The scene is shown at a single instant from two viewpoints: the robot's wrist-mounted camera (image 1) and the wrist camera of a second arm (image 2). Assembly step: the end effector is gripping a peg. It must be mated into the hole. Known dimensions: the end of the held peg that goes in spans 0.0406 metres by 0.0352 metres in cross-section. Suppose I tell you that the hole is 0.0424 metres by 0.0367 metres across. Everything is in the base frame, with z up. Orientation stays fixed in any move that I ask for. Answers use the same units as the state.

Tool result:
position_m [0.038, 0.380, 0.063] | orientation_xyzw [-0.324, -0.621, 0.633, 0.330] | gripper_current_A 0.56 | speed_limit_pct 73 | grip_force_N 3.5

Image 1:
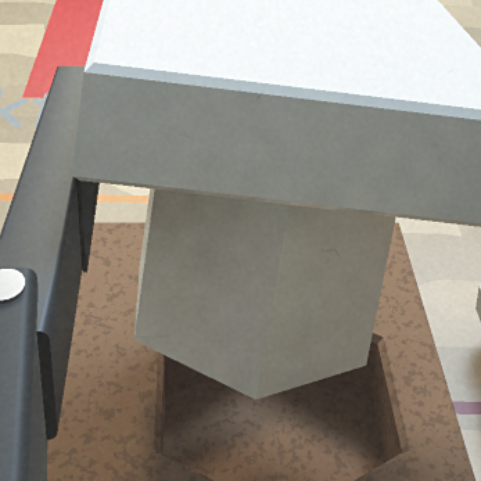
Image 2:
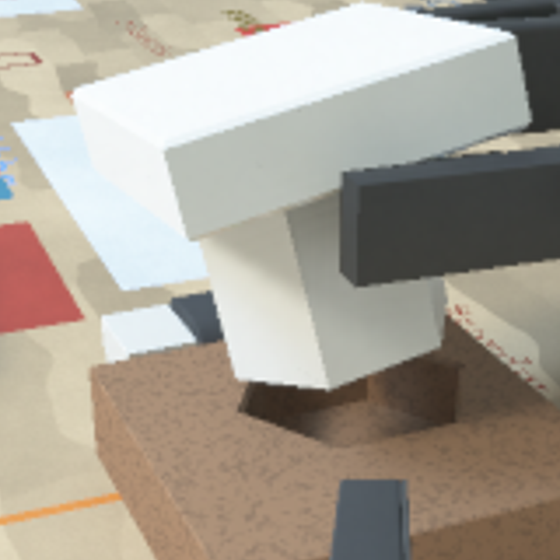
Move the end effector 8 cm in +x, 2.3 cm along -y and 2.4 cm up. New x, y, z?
[0.118, 0.357, 0.087]
